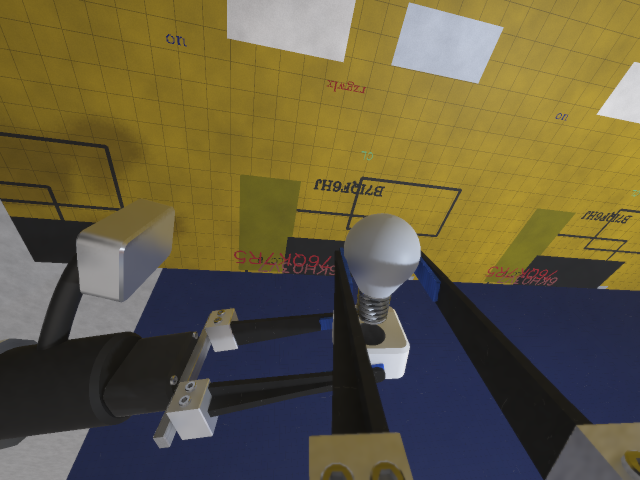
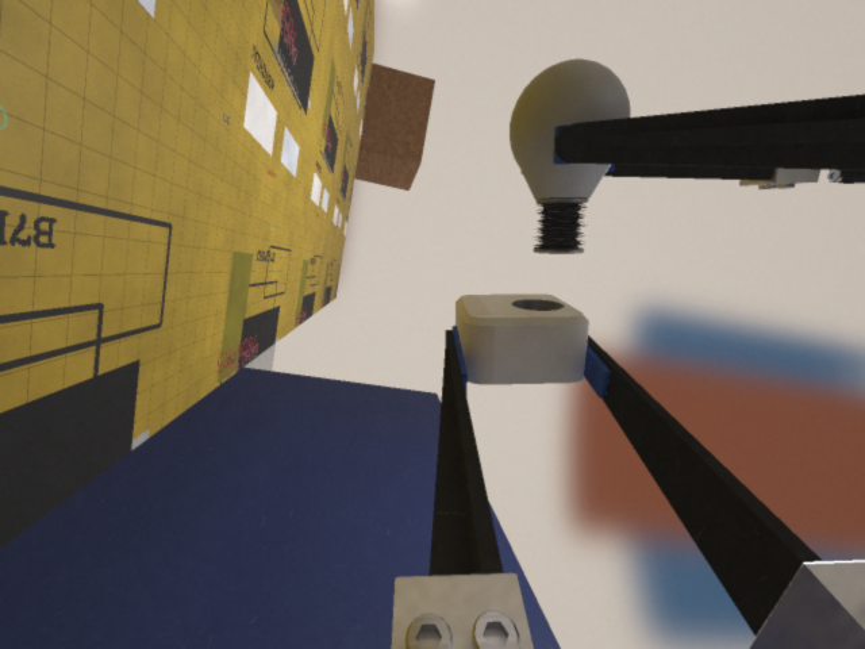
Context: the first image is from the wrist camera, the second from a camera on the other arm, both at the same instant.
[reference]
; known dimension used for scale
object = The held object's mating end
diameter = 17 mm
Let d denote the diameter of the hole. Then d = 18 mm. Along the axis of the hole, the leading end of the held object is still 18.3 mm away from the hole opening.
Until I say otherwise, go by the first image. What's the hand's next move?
Move the held object 0.05 cm right and 0.55 cm away from the camera. Then guide it straight in.

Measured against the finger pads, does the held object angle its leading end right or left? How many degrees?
left, 3°
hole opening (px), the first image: (369, 333)
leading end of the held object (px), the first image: (371, 314)
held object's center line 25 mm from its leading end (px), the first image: (377, 274)
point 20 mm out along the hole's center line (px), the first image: (373, 305)
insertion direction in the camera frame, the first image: [-0.03, 0.90, 0.43]
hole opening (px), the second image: (537, 304)
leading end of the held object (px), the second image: (558, 252)
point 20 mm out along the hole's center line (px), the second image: (541, 246)
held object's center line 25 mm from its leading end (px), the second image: (563, 172)
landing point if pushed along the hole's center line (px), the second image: (553, 305)
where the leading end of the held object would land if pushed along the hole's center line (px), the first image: (367, 340)
